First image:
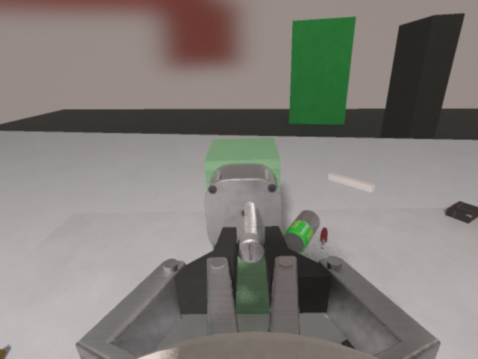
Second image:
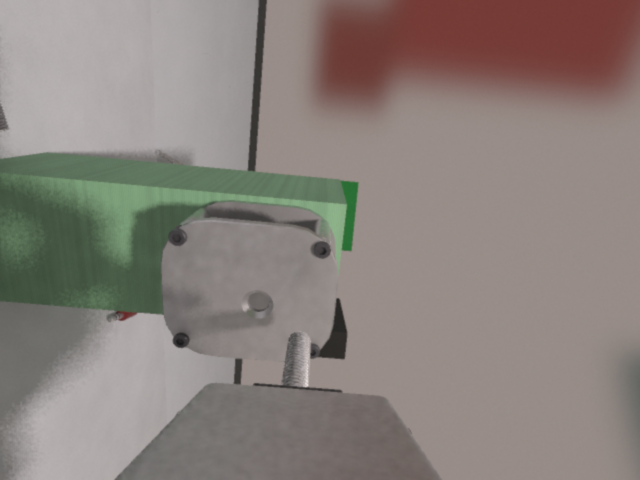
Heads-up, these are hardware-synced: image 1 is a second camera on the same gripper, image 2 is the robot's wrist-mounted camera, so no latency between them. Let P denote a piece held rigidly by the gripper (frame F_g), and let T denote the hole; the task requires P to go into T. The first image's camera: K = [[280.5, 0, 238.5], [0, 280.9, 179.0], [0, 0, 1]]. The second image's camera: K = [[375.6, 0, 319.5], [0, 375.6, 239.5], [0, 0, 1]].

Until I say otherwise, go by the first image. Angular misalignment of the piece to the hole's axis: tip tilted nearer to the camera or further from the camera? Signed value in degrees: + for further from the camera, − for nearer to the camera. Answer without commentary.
0

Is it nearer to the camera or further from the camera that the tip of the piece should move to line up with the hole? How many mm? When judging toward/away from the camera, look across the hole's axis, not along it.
Further, 13.2 mm

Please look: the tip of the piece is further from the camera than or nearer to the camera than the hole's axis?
Nearer
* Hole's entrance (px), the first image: (247, 215)
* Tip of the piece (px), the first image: (250, 207)
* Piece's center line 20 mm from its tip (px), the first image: (250, 229)
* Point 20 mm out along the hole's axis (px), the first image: (247, 235)
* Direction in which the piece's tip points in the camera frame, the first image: [0.02, -0.40, 0.91]
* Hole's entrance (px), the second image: (257, 304)
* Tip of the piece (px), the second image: (299, 340)
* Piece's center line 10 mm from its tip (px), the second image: (297, 365)
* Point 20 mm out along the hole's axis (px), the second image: (243, 344)
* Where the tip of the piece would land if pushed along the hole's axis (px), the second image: (302, 313)
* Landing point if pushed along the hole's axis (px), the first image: (249, 194)
